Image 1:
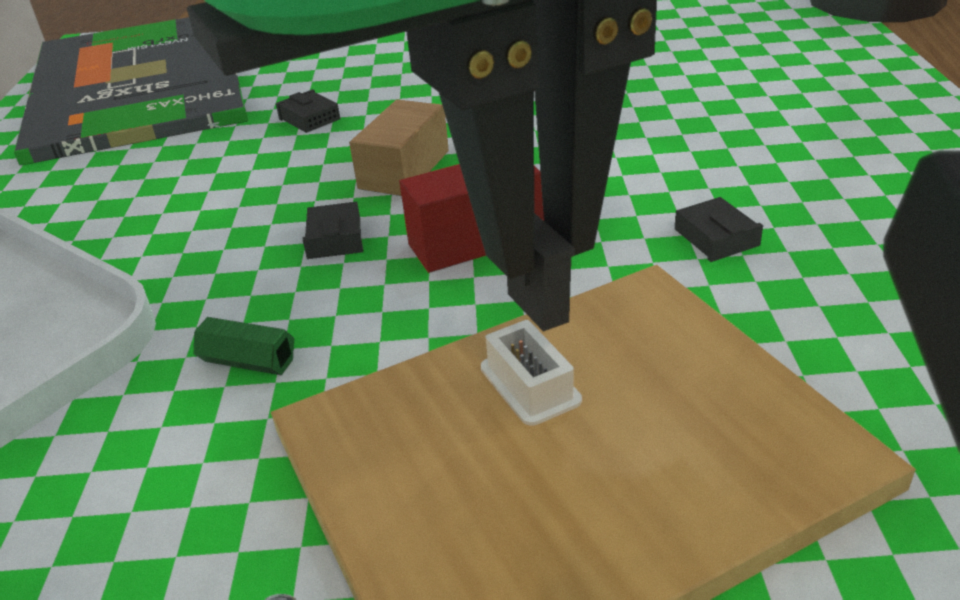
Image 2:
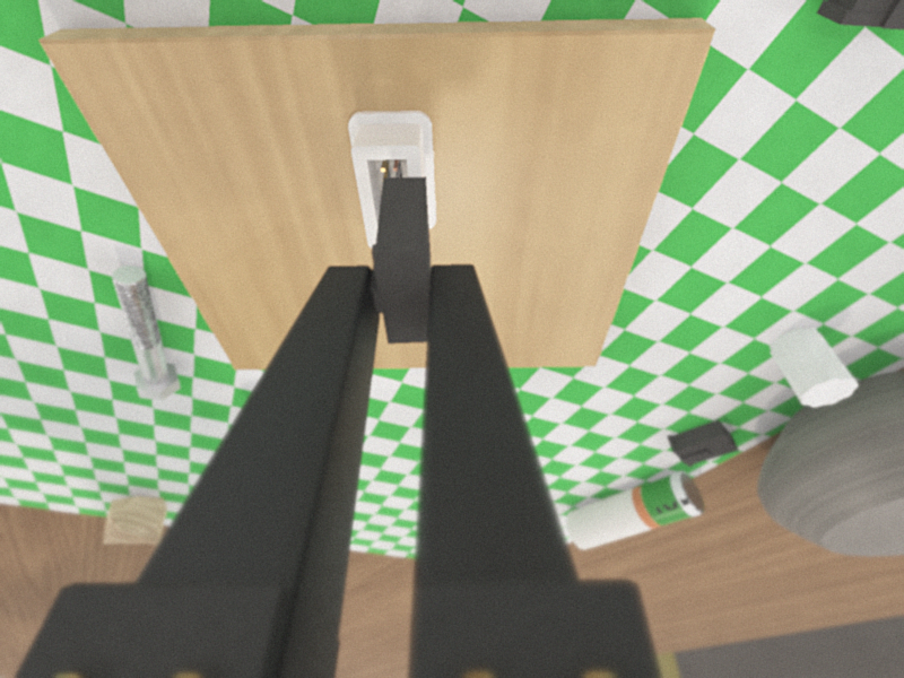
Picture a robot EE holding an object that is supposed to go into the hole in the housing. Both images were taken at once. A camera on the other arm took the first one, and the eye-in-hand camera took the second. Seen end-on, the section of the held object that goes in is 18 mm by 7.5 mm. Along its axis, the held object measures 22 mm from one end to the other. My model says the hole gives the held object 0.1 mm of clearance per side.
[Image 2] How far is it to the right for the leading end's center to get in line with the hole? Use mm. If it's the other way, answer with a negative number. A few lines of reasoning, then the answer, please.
Leading end at (409, 220), hole at (391, 201)
Gap along the axis ≈ 10.6 mm
Pushed straight in, it lands at (412, 191)
Its miss has a component of 18.9 px to the right
Scale that way ≈ 4.89 px/mm
Offset = 18.9 / 4.89 = 3.9 mm
Answer: -3.9
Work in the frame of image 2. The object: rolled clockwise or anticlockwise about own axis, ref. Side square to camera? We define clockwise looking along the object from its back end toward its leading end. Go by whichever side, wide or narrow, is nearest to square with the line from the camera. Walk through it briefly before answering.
Across its leading end, its midline runs from (389, 221) to (428, 220)
Square to the camera, that would run from (389, 219) to (428, 222)
So it's rolled about 7° anticlockwise
Answer: Anticlockwise
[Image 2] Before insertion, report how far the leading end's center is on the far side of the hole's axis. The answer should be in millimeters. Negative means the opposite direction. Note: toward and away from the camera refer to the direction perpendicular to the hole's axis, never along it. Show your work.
Image 2: leading end at (409, 220), hole at (391, 201)
Image 1: leading end at (537, 308), hole at (528, 351)
Let g be the gap along the axis, d the offset away from image 2's camera, and s the offset to the right in image 2
s ≈ 3.9 mm
In image 2 it looks 2.7 mm out along the axis: 0.52 g + 0.85 d - 0.03 s = 2.7
In image 1 it looks 10.7 mm out along the axis: 0.76 g - 0.63 d + 0.17 s = 10.7
Solving: g = 10.6 mm, d = -3.2 mm
Answer: -3.2
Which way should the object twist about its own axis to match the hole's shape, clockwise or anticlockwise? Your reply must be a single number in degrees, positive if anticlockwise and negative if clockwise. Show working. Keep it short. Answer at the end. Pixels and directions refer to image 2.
Across its leading end, its midline runs from (389, 221) to (428, 220)
Matched to the hole, that would run from (389, 221) to (428, 220)
So it's rolled about 0°
Answer: 0
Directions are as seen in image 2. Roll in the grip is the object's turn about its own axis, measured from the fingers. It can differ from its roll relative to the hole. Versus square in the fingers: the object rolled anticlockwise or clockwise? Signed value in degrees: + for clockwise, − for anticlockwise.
0
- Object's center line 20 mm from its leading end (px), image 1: (538, 241)
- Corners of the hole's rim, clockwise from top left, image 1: (498, 337), (523, 327), (560, 366), (533, 377)
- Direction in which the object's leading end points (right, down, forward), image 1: [0.03, 0.80, 0.59]
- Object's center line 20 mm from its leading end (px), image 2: (406, 292)
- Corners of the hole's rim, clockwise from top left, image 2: (366, 159), (406, 159), (413, 238), (379, 238)
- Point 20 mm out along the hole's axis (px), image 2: (382, 261)
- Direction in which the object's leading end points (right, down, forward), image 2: [-0.04, -0.74, 0.67]
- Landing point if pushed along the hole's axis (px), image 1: (538, 341)
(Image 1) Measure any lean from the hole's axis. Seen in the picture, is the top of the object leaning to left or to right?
right
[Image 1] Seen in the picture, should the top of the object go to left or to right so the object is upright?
left
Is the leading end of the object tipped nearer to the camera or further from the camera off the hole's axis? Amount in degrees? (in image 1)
Nearer, 1 degree
